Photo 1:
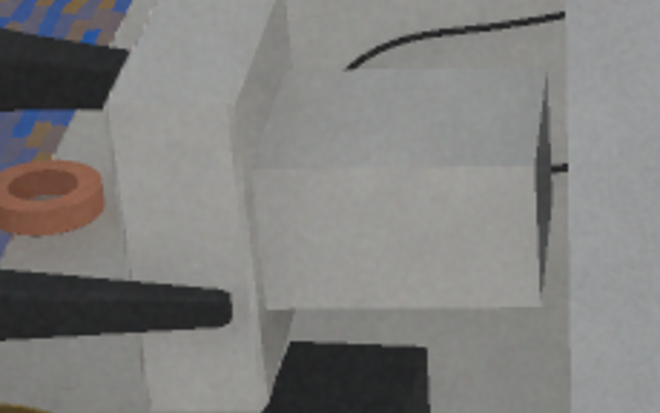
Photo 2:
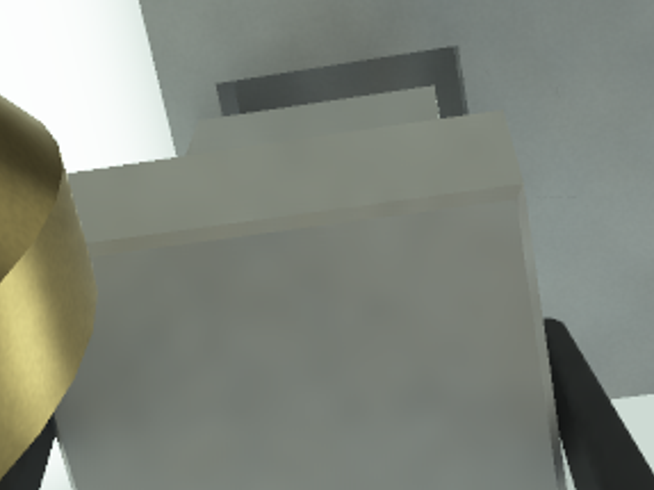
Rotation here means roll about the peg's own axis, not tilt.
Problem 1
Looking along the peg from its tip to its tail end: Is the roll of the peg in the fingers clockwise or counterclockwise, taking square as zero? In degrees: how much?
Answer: Clockwise, 10.6 deg

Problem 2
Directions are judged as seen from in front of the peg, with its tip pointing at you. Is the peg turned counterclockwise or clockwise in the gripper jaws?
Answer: Clockwise
